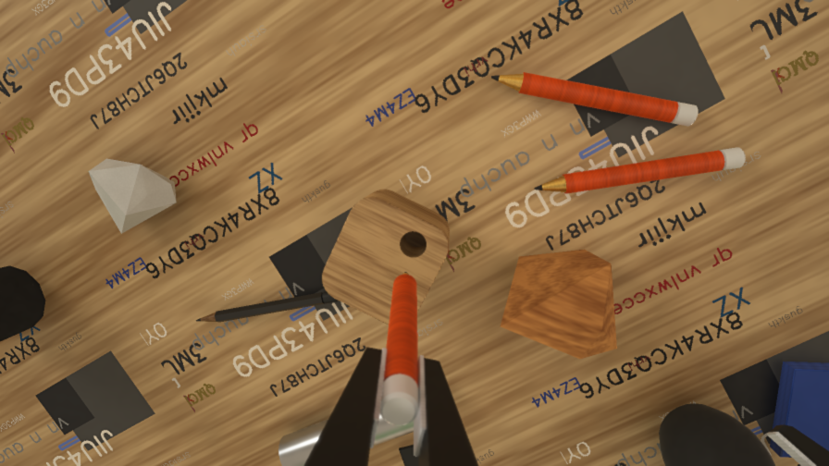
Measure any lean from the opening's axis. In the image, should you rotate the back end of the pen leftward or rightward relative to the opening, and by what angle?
Leftward, 5°

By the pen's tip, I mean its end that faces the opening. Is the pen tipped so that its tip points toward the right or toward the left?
Its tip points toward the left.

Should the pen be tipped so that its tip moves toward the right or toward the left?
Its tip should move toward the right.

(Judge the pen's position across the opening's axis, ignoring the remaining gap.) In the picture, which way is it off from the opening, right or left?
left

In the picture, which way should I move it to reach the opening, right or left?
right

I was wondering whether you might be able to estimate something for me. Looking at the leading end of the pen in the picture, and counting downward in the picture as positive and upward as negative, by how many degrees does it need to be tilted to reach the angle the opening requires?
+5°

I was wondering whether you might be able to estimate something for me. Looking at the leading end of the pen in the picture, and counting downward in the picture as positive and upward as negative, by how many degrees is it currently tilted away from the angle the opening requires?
-5°

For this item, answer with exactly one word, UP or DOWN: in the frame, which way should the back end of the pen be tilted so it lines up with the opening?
UP

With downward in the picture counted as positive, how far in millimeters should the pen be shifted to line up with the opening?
-13 mm

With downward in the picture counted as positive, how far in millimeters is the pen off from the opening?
+13 mm

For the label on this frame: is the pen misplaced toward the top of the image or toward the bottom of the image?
Bottom
